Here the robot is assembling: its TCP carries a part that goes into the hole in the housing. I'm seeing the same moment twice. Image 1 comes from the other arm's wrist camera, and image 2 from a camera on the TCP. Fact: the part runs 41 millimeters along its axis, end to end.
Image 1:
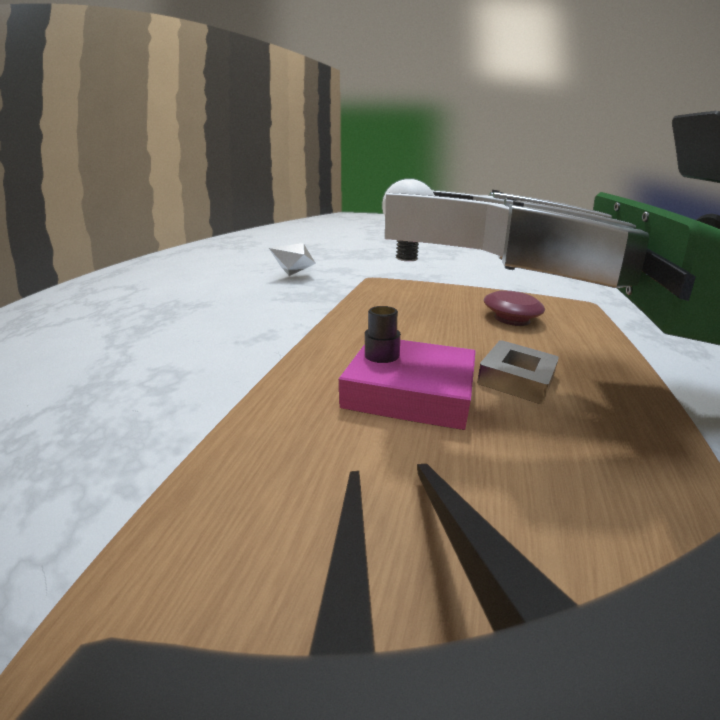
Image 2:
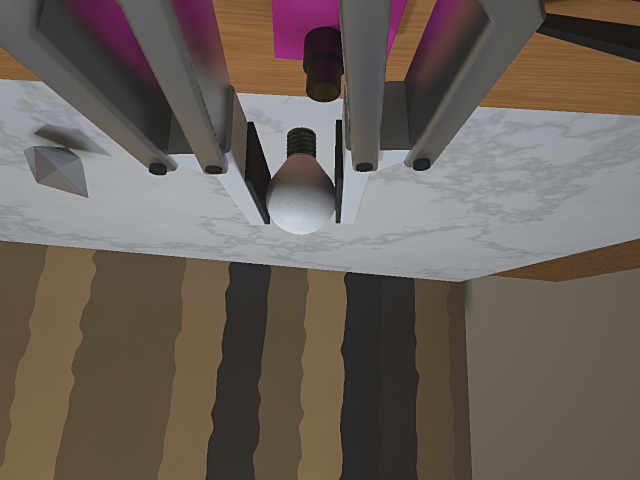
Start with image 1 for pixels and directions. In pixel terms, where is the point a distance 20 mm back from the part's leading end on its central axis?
[408, 220]

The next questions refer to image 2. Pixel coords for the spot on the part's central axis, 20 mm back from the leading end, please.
[301, 180]

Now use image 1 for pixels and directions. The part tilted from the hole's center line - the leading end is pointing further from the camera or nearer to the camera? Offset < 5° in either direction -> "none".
none

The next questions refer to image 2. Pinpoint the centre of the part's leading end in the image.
[301, 134]

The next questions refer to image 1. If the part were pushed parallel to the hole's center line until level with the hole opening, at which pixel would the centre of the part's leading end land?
[404, 307]

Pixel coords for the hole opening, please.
[383, 310]

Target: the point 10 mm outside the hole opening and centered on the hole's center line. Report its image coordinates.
[383, 292]

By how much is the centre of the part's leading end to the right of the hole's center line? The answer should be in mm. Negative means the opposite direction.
11.6

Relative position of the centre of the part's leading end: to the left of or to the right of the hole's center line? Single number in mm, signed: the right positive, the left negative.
11.6

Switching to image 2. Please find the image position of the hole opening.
[323, 92]

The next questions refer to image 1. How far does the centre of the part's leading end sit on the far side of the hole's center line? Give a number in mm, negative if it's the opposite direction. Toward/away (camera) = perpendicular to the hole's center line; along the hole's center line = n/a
5.9

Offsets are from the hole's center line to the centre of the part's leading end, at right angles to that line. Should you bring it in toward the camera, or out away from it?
In toward the camera

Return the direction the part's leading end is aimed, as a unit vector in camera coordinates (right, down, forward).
[-0.01, 0.87, 0.50]

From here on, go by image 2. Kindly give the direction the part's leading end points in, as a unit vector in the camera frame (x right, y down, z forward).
[-0.01, -0.96, 0.28]

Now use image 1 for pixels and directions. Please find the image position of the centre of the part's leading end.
[406, 258]

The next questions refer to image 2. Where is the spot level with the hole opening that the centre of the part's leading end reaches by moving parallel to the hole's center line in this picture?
[305, 76]
